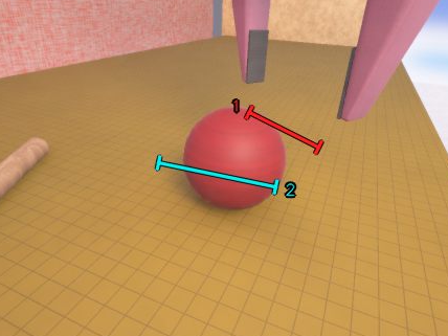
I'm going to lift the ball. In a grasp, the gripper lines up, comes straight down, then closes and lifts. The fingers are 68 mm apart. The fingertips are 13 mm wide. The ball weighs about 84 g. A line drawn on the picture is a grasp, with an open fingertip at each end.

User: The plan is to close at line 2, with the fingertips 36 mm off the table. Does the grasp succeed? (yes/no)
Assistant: no
